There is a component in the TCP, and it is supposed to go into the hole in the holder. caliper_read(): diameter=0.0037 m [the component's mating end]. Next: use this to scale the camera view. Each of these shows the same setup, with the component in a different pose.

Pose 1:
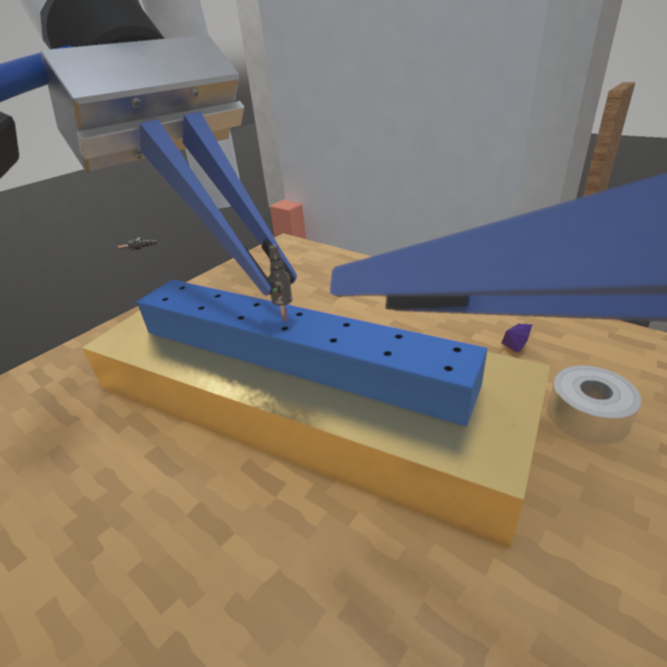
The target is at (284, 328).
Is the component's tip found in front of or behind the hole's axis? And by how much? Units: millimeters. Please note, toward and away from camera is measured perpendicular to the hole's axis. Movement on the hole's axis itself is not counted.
0.3 mm behind

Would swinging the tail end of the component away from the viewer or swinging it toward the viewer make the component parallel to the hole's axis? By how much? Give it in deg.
0°
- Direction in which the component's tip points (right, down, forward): [0.08, 0.82, 0.57]

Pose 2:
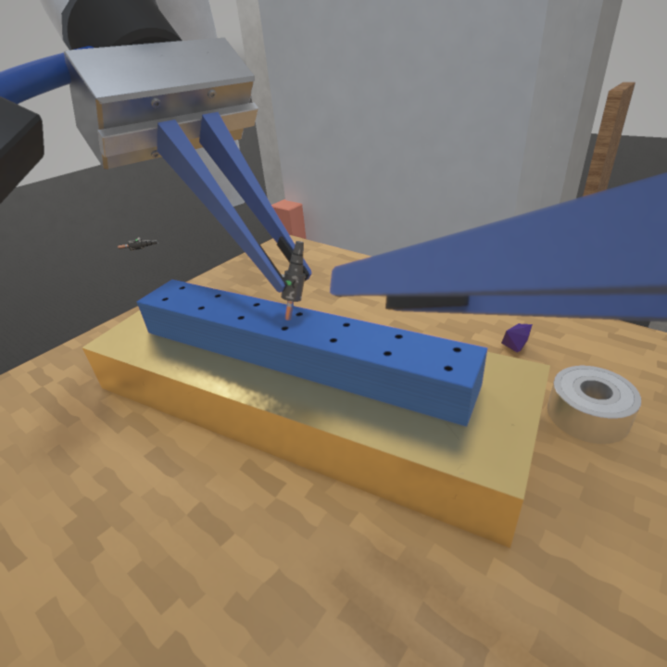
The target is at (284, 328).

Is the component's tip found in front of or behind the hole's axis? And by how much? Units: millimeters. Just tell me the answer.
1.7 mm behind

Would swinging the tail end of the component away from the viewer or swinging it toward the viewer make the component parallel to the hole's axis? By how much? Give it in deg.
11° toward
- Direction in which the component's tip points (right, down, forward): [-0.18, 0.92, 0.36]

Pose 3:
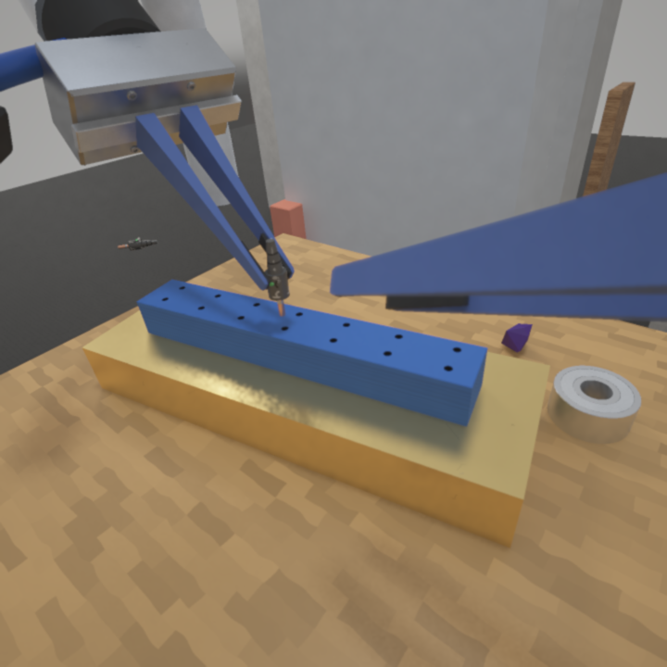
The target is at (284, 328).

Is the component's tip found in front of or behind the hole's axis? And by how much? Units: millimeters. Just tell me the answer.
0.0 mm

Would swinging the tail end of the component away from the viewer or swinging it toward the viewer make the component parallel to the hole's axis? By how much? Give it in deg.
0°
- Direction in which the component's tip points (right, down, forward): [0.08, 0.82, 0.57]

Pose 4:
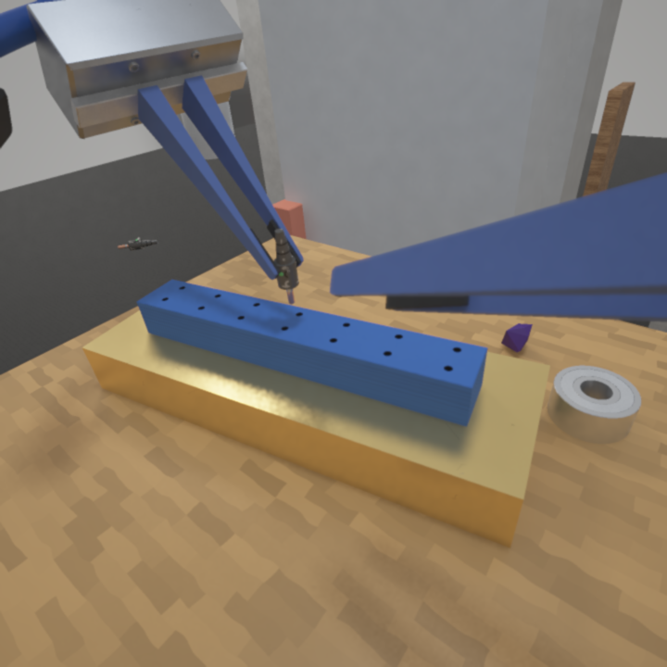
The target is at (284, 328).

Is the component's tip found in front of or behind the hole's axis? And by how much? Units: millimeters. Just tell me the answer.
4.1 mm behind

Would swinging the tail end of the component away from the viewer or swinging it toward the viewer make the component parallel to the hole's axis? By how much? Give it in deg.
5° away
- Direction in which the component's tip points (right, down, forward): [0.09, 0.76, 0.64]

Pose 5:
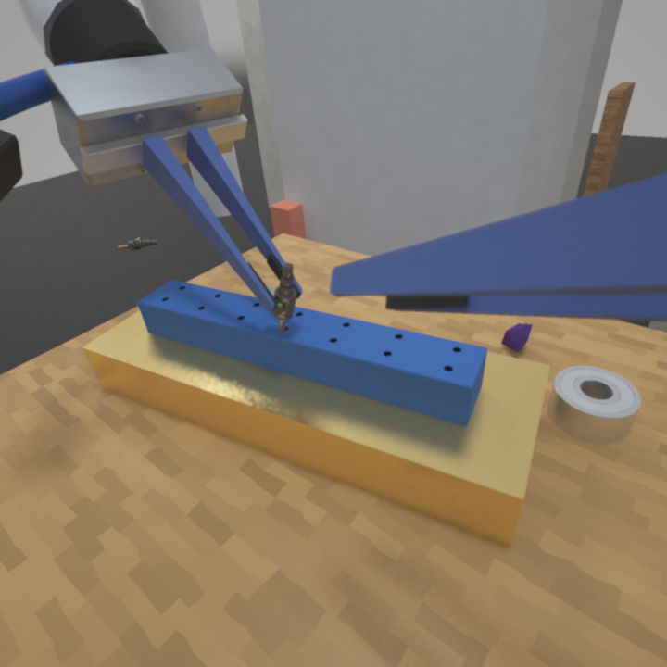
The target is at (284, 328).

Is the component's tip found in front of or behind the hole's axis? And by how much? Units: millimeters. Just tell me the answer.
2.4 mm in front

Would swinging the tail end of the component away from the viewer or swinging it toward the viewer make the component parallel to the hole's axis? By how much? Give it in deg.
10° away
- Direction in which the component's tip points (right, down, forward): [-0.16, 0.73, 0.67]

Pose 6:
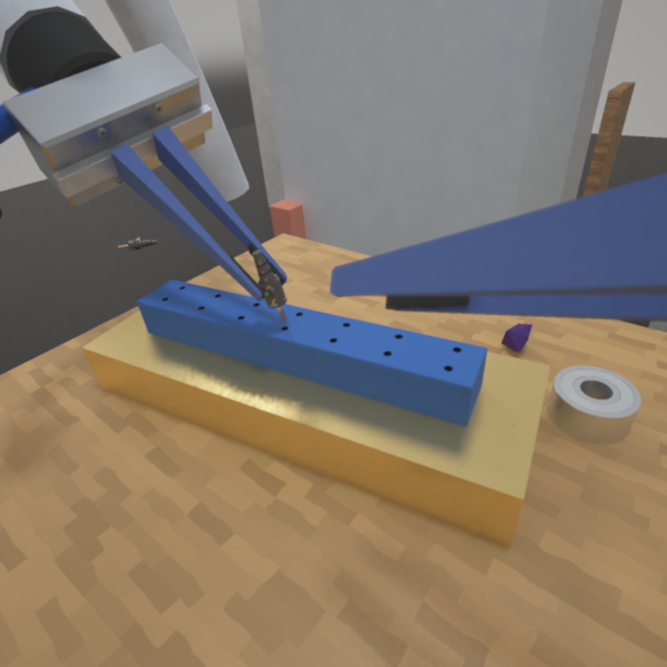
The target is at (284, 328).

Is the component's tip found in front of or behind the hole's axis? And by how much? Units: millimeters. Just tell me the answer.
1.4 mm behind

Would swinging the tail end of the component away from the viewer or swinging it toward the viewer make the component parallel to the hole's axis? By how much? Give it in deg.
3° away
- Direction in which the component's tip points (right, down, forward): [0.26, 0.75, 0.61]

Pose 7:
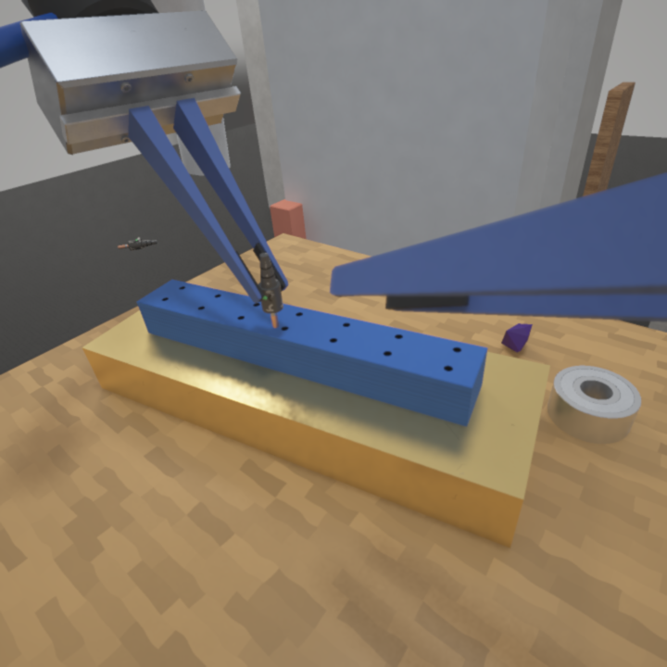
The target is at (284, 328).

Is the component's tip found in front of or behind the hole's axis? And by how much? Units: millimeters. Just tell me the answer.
3.0 mm in front

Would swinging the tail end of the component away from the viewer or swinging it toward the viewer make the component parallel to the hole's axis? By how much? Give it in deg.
3° away
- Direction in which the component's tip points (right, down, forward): [0.06, 0.79, 0.61]
